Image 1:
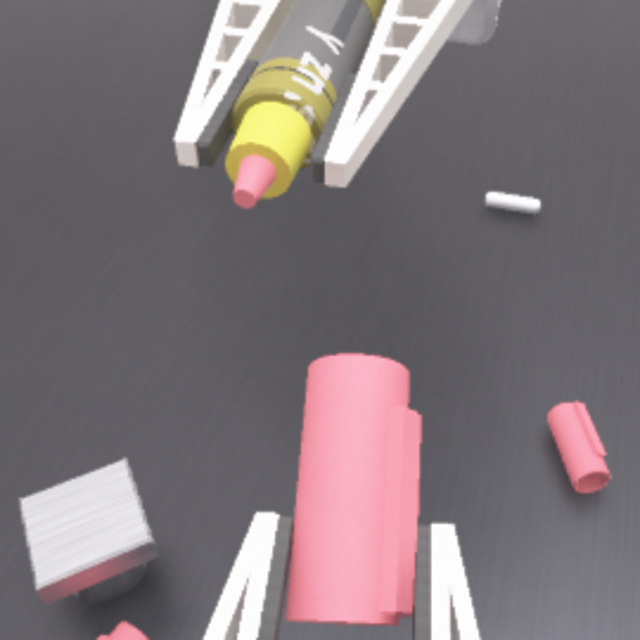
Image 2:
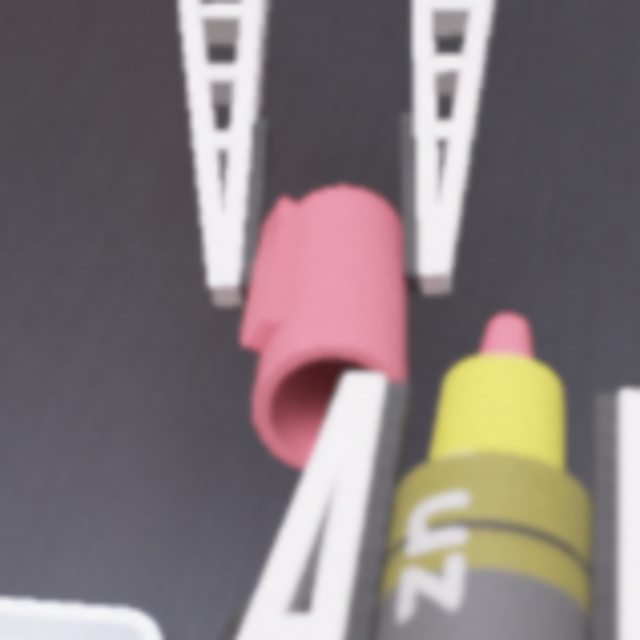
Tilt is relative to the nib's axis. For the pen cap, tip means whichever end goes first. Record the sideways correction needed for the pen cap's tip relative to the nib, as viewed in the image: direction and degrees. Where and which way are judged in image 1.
Right, 13°
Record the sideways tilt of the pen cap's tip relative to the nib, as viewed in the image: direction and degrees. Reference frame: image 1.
Left, 13°
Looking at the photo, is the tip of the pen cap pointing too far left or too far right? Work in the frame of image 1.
It's pointing too far left.
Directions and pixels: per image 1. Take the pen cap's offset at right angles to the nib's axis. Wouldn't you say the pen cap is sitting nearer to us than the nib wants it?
No
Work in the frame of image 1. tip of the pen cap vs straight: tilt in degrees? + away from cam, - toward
-19°
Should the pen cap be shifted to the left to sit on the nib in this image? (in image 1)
Yes
